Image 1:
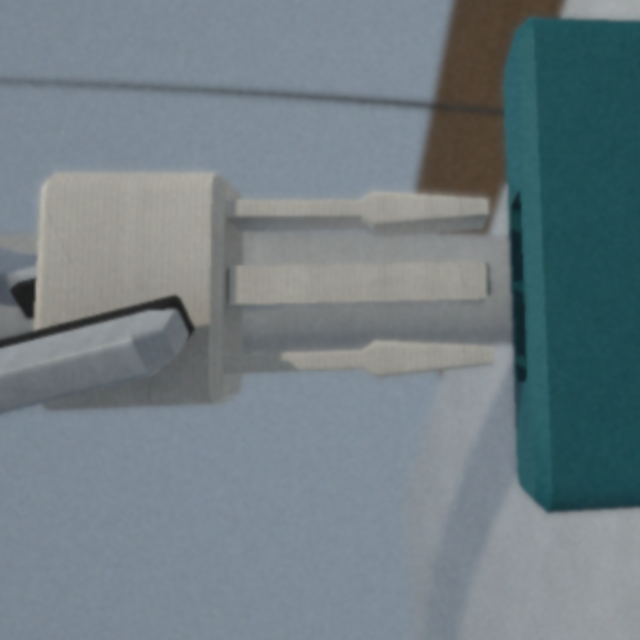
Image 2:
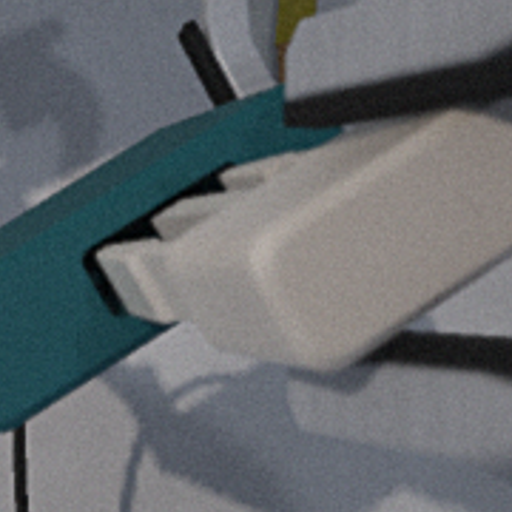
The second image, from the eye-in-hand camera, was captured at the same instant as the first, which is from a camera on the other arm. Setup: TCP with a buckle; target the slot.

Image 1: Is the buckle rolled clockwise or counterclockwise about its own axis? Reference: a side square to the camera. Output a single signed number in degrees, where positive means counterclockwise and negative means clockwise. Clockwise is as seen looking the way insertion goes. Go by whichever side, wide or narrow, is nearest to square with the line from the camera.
+7
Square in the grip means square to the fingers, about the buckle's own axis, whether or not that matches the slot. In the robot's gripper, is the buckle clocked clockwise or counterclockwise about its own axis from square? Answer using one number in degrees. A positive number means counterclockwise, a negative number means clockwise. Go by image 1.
+31
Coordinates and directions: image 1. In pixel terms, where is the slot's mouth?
(518, 287)
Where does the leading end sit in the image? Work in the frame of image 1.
(487, 284)
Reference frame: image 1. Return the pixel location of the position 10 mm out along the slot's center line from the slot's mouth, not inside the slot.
(427, 289)
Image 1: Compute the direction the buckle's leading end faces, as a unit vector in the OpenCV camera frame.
[0.99, -0.02, 0.13]
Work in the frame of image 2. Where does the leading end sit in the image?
(183, 240)
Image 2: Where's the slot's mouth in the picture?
(175, 239)
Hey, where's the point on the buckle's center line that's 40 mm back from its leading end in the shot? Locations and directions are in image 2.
(394, 225)
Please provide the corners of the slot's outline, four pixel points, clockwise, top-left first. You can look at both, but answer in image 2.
(76, 255), (234, 156), (272, 223), (116, 323)
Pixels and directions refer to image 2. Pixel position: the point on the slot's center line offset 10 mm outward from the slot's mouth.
(211, 237)
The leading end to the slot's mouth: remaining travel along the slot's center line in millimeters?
3.4 mm
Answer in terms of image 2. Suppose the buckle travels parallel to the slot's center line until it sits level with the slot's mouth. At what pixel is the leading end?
(172, 241)
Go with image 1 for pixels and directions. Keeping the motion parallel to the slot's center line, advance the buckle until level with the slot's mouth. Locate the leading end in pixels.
(518, 283)
